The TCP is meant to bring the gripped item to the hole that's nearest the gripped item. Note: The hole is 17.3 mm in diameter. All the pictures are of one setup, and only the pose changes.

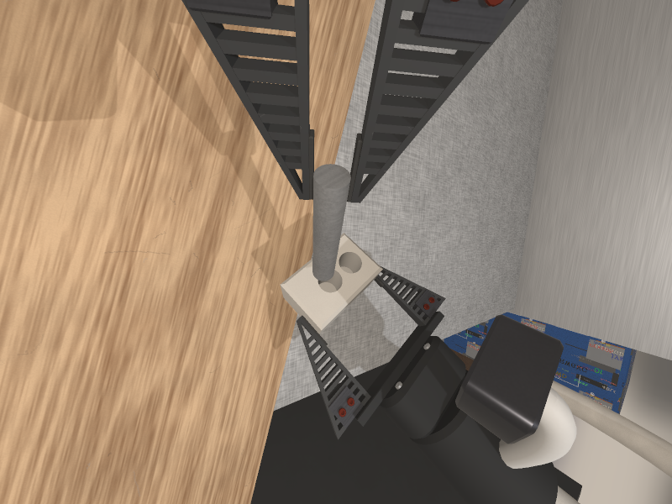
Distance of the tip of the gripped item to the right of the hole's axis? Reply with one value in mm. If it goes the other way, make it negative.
-6.2
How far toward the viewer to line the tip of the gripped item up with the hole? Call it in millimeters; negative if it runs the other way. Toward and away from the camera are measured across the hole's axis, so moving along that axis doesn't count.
1.0

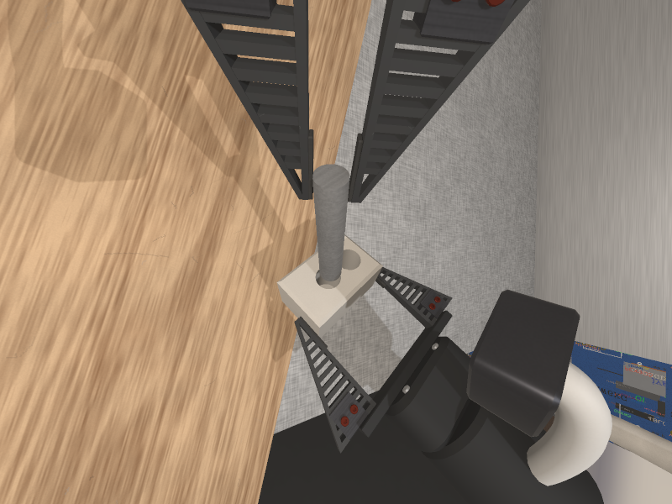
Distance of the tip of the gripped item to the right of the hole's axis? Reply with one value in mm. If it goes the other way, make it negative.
1.0
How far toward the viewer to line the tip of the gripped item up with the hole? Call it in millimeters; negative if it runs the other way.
1.4

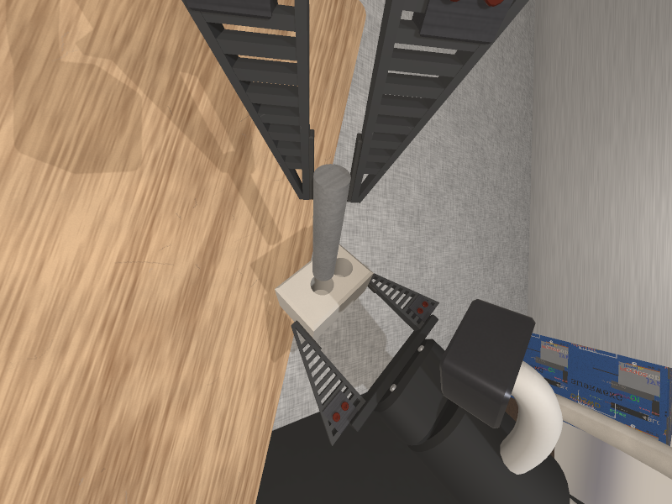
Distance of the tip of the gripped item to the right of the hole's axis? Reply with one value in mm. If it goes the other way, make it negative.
0.0
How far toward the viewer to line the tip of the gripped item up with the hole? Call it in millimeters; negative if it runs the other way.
0.0

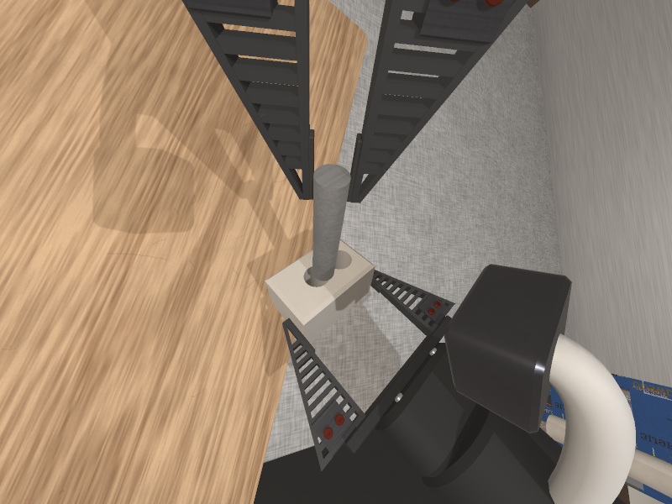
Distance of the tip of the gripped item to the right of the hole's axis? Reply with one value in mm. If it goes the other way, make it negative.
4.5
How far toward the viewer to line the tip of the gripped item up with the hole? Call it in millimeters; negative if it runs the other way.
1.7
